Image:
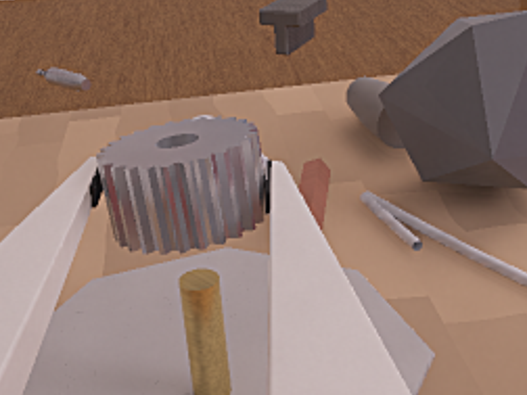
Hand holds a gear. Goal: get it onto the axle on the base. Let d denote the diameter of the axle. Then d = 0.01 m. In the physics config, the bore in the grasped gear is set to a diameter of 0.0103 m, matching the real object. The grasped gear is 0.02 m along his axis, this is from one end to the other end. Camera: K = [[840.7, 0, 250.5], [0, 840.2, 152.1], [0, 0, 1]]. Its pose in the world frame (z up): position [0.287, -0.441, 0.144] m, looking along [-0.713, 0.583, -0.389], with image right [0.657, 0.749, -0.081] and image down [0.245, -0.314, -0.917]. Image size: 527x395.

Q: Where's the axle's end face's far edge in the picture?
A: [197, 268]
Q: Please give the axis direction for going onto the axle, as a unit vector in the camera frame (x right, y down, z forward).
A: [0.08, 0.92, 0.39]
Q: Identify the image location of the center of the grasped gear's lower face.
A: [192, 220]
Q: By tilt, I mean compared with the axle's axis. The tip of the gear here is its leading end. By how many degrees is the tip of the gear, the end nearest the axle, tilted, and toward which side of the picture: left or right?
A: 4° to the right
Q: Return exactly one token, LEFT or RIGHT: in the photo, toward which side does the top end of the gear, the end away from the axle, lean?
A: LEFT
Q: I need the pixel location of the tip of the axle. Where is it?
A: [198, 279]
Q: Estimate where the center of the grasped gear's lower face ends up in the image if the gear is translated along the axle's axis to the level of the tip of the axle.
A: [199, 277]
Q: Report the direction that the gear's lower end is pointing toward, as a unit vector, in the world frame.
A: [0.12, 0.00, -0.99]
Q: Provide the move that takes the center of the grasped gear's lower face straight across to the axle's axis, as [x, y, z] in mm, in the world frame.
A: [0.6, -0.6, 0.0]
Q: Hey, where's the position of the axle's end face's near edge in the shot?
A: [200, 290]
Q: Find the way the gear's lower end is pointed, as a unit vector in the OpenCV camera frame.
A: [0.16, 0.94, 0.30]
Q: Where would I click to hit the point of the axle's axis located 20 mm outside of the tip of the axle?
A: [189, 206]
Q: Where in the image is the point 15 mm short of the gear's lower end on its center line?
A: [180, 160]
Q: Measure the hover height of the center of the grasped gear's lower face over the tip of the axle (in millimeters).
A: 15.8 mm
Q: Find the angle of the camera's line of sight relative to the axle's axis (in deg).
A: 59°
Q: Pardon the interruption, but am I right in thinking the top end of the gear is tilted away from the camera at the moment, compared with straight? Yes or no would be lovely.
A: Yes
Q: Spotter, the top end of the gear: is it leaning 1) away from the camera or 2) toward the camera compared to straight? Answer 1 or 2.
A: 1
